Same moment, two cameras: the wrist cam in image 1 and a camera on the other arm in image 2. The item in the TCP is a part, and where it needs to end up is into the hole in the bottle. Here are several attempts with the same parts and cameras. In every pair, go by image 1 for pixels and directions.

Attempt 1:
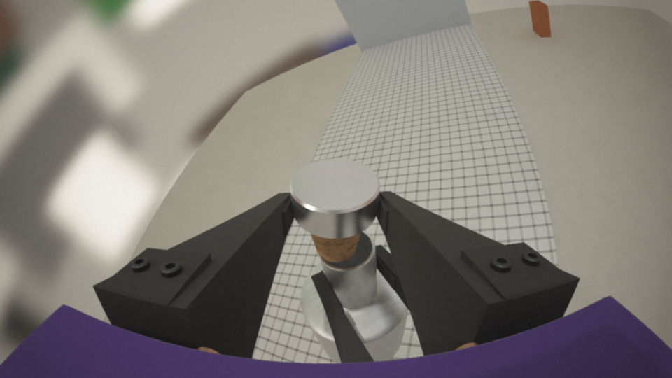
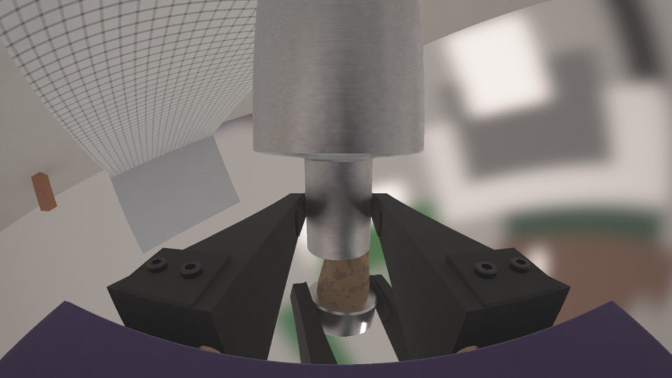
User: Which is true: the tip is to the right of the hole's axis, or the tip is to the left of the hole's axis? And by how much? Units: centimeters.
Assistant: 0.59 cm left
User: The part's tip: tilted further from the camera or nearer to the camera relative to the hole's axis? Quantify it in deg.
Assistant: 2 deg further
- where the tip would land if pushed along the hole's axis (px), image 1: (336, 248)

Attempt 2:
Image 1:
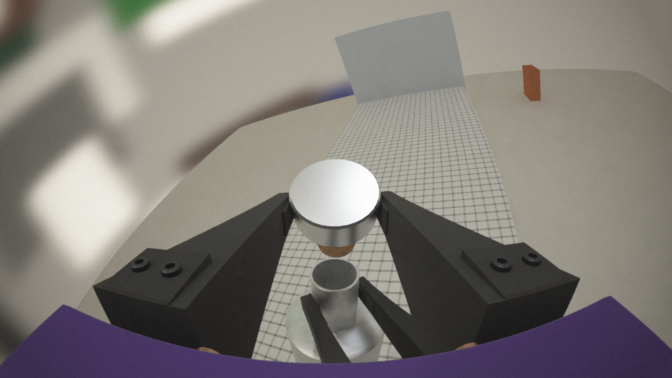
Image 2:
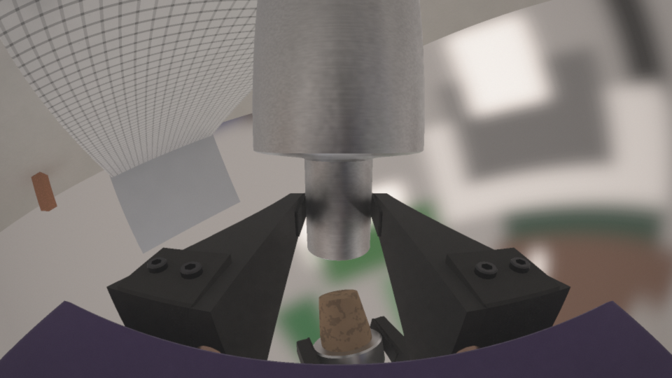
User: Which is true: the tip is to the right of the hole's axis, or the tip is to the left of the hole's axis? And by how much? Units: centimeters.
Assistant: 0.14 cm right
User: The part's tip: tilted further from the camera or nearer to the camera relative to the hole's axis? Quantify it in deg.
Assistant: 23 deg further
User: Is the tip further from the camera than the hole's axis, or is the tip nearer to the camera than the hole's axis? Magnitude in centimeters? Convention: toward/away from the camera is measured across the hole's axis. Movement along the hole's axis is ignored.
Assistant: 0.26 cm nearer
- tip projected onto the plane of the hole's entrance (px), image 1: (336, 276)

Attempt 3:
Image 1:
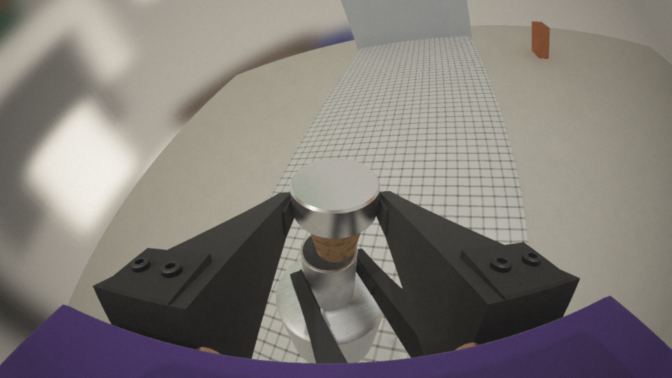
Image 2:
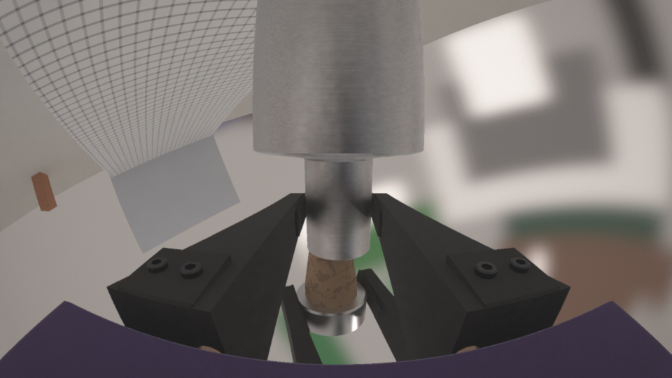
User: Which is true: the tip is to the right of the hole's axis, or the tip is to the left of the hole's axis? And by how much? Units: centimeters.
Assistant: 0.41 cm right
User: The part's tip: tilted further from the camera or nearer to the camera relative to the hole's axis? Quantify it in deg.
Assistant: 0 deg
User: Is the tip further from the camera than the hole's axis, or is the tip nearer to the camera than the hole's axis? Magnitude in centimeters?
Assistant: 0.13 cm further
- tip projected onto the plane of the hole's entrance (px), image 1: (335, 246)
